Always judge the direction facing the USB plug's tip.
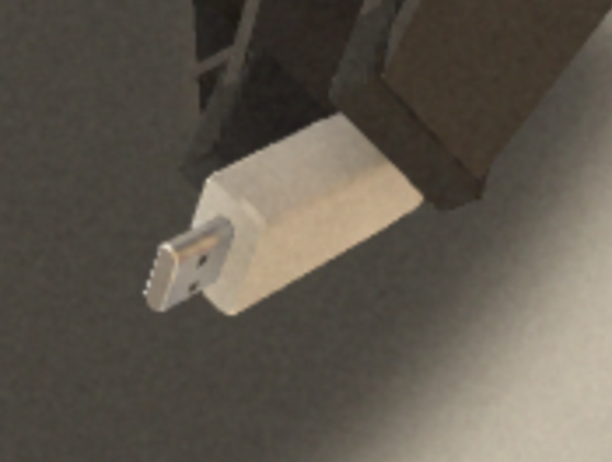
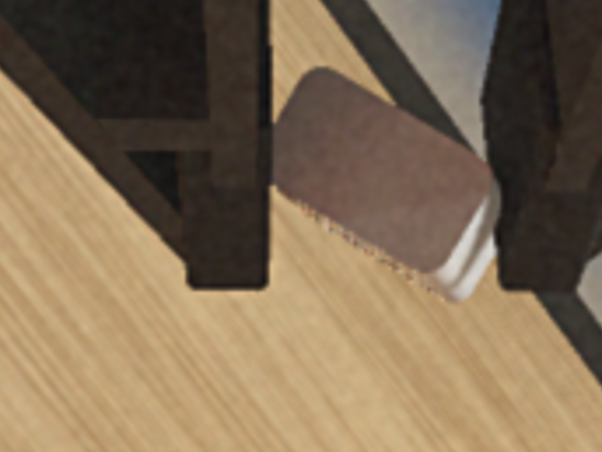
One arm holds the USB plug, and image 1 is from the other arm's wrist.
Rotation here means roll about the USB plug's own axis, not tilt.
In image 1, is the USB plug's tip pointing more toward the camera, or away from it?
Toward
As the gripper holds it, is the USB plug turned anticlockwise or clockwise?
Anticlockwise
